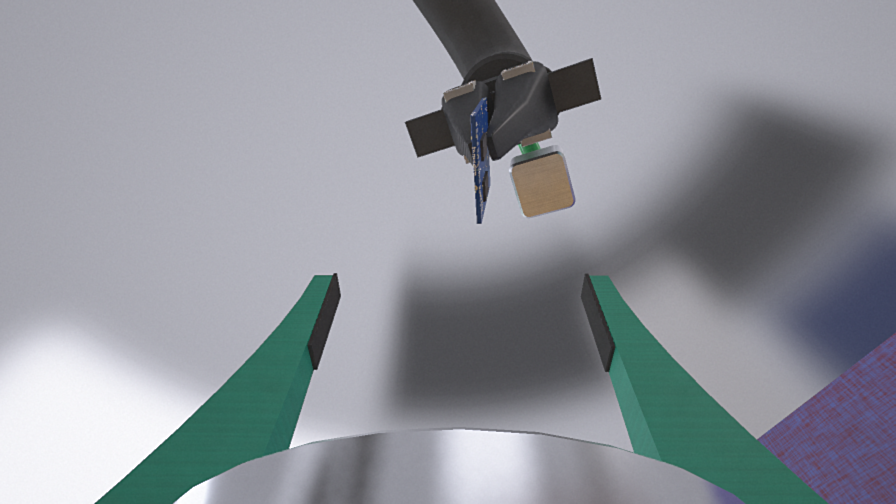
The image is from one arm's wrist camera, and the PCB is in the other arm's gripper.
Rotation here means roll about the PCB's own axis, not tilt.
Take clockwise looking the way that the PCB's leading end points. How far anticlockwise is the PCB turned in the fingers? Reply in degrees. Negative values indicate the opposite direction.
14.4
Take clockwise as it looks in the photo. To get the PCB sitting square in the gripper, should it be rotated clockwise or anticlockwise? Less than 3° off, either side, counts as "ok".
anticlockwise
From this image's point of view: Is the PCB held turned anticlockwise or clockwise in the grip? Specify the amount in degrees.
14.4° clockwise
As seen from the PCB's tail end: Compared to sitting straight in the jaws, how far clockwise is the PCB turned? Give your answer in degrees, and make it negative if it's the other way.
-14.4
